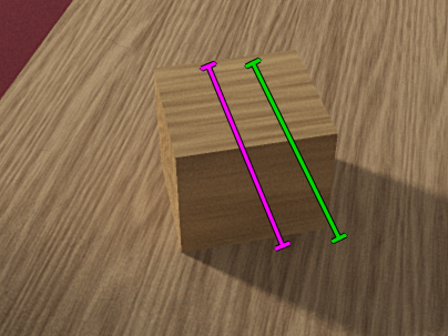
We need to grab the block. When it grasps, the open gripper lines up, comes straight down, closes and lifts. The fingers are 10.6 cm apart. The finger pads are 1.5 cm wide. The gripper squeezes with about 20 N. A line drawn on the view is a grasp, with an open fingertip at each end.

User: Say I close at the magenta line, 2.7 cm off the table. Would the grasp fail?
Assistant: No
